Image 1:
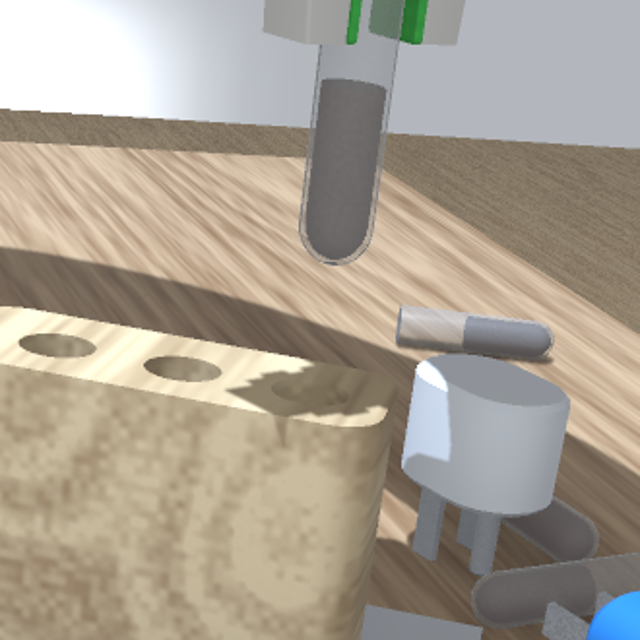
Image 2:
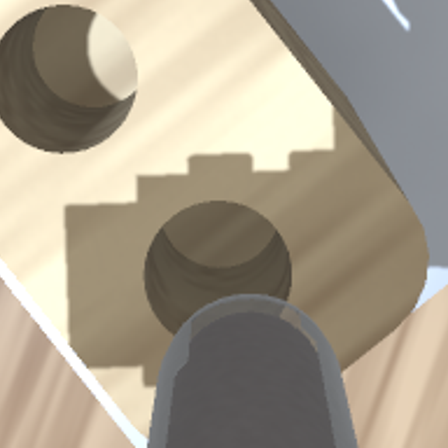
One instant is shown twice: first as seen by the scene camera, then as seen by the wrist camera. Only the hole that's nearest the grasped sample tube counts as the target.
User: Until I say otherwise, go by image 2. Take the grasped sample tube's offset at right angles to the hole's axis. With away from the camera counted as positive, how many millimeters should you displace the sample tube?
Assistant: 1.3 mm

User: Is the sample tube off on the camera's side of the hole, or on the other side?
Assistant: the camera's side

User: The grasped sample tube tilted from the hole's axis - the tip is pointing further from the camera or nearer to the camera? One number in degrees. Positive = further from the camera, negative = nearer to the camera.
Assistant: 0.0

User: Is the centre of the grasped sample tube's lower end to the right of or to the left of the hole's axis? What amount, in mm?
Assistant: 2.2 mm right

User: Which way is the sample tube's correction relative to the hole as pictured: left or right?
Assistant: Left

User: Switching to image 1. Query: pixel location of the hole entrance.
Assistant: (310, 392)

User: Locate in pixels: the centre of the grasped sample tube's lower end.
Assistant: (331, 263)

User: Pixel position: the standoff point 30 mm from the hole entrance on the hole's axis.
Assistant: (334, 198)

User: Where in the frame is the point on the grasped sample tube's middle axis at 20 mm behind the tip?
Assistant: (348, 128)

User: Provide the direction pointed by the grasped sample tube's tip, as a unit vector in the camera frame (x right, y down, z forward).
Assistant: [-0.12, 0.88, 0.46]

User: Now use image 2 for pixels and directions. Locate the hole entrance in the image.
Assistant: (218, 275)

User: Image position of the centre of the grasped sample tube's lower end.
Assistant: (248, 355)

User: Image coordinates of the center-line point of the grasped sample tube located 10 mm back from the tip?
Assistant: (251, 428)

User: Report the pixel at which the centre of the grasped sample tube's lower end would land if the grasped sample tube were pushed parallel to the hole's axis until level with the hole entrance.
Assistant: (244, 258)

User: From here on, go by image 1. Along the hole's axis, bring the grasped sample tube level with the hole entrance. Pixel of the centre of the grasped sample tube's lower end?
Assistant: (315, 388)

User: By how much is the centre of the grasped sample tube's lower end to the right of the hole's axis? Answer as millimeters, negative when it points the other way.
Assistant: 0.7

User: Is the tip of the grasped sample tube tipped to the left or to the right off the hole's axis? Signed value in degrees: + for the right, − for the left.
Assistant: 0.1
